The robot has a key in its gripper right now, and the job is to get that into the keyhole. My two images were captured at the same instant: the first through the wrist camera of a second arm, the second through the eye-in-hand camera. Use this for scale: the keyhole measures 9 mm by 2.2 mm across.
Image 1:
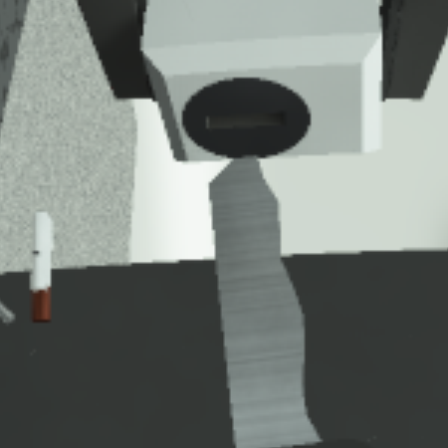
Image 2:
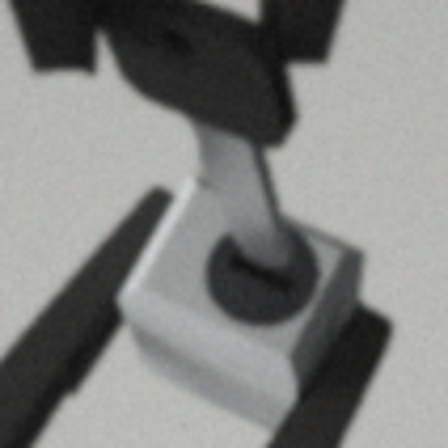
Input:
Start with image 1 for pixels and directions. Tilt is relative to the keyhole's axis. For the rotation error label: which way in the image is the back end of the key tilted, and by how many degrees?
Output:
Right, 6.5°

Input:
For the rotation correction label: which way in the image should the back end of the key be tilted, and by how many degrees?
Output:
Left, 6.5°
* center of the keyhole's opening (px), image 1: [246, 120]
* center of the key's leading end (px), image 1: [246, 162]
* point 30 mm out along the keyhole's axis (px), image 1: [242, 359]
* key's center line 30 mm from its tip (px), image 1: [279, 414]
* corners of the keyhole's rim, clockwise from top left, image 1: [205, 117], [284, 111], [286, 124], [208, 129]
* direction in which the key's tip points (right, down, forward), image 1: [-0.11, -0.91, 0.40]
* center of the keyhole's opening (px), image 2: [262, 273]
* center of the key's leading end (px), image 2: [260, 254]
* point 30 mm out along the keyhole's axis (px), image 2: [253, 171]
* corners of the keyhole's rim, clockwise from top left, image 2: [235, 251], [298, 280], [290, 295], [226, 265]
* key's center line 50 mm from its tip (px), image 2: [182, 20]
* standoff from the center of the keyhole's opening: 6.1 mm
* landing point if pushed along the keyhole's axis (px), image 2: [261, 272]
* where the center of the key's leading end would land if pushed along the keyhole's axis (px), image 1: [246, 120]
